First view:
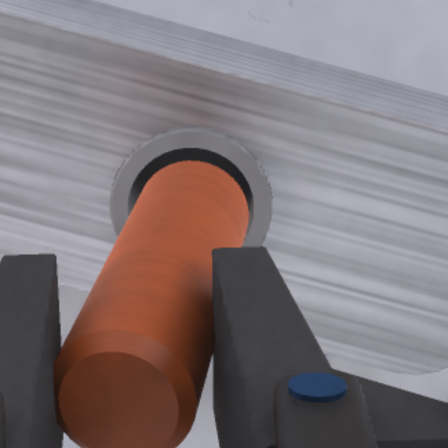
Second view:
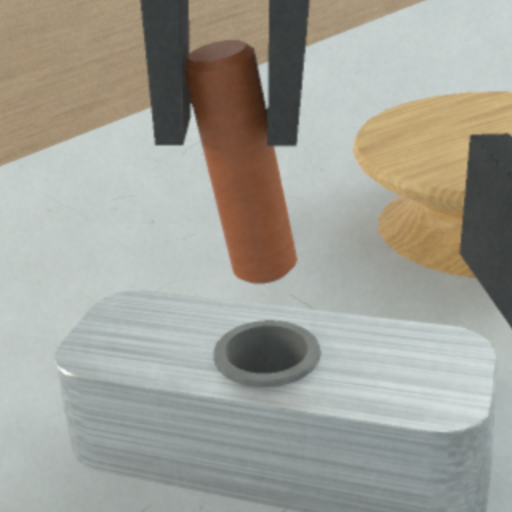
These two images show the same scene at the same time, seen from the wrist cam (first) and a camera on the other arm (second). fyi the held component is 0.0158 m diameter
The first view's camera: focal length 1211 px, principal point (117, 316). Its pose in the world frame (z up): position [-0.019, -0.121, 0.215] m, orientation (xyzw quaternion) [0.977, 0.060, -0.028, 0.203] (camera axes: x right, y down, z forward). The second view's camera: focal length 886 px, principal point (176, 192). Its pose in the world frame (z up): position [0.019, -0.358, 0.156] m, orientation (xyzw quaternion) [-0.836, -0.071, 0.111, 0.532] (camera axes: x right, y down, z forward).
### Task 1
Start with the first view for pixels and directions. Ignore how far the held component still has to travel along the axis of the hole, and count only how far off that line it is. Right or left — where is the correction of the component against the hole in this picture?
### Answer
Left
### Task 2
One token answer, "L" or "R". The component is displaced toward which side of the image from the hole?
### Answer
R
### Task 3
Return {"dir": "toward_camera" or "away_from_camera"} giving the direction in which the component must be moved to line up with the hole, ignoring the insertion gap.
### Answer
{"dir": "away_from_camera"}
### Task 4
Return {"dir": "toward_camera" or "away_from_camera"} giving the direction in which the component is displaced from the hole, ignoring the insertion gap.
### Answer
{"dir": "toward_camera"}
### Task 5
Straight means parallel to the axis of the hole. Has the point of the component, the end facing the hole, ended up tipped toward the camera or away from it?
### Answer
Toward the camera
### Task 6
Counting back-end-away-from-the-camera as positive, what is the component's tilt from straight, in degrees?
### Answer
3 degrees
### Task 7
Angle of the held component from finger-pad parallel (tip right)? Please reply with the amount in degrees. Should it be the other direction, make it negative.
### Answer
11
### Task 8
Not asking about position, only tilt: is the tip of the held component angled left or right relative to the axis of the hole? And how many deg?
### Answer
7° right
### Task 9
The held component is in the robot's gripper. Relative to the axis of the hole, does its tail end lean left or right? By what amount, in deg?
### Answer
7° left
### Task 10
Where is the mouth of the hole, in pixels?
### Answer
(190, 209)
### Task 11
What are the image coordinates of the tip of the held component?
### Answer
(194, 209)
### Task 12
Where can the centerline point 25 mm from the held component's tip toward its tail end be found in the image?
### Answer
(166, 281)
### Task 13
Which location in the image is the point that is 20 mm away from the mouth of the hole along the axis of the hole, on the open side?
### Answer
(187, 252)
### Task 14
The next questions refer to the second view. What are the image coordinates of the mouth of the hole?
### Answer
(266, 348)
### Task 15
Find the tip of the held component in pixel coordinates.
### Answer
(265, 269)
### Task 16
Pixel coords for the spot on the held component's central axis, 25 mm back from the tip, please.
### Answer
(245, 177)
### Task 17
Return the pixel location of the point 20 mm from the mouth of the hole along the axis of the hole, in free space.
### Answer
(260, 277)
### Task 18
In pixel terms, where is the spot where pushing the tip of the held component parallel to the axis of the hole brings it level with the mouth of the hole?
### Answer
(270, 334)
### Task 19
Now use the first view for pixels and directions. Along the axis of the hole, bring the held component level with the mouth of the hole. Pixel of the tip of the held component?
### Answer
(197, 172)
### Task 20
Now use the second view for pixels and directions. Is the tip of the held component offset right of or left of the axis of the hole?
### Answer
right
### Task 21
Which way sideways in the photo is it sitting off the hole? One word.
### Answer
right
